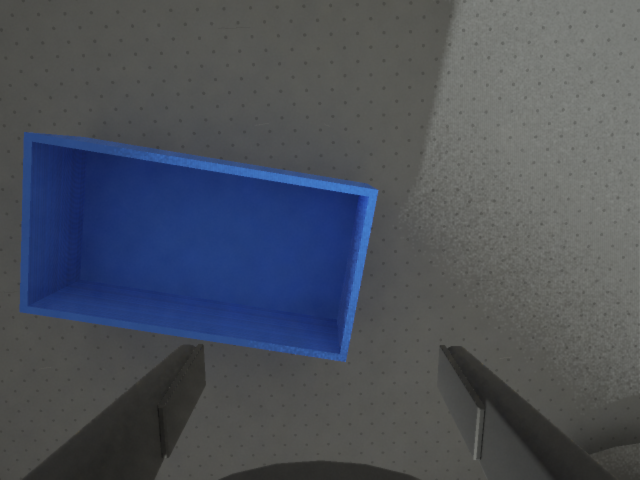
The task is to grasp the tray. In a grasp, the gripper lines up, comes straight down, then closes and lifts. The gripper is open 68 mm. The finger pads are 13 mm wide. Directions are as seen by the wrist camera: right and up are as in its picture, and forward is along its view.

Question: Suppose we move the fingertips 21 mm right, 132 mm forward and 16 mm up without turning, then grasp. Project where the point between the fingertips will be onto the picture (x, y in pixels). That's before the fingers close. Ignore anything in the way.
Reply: (355, 273)

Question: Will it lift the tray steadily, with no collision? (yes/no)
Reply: yes

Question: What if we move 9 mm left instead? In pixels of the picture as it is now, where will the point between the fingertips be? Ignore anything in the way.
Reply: (290, 365)

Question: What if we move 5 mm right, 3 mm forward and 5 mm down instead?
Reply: (336, 378)

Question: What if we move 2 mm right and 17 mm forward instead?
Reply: (328, 350)

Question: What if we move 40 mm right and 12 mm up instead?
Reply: (459, 324)

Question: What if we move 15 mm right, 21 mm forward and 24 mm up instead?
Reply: (364, 276)

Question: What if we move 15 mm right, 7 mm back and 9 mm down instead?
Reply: (377, 404)

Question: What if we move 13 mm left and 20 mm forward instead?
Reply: (281, 346)
